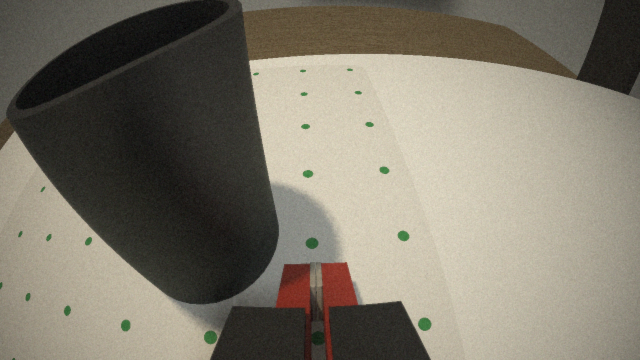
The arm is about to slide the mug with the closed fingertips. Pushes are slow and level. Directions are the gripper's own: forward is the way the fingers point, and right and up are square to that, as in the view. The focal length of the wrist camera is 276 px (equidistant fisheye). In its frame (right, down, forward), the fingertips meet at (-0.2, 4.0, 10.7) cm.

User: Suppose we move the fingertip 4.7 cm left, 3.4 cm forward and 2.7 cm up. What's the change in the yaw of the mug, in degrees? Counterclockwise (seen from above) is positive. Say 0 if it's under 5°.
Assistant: 22
